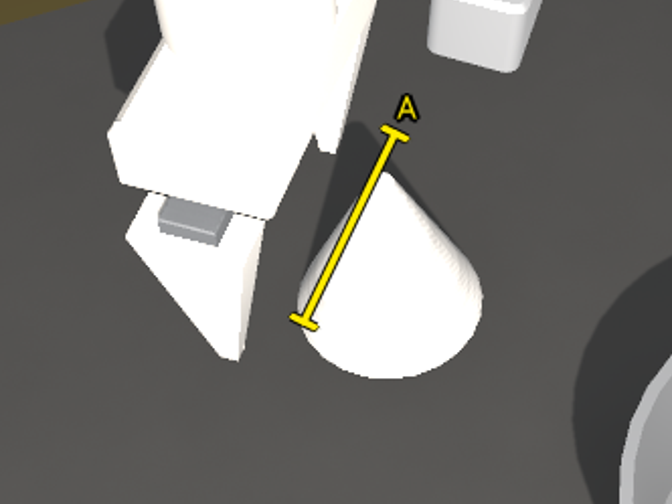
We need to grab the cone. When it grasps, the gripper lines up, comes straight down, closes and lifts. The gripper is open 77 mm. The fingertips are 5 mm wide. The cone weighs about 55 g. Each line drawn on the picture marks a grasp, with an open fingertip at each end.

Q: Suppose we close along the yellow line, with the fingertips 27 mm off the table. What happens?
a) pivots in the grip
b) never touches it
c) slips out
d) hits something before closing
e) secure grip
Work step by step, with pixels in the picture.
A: Open fingertips: [303, 321] and [395, 133]
Way in: clear.
The fingers overlap it by 15 mm from their tips.
They meet a corner or a slope.
That's too steep for friction to hold.
Answer: c
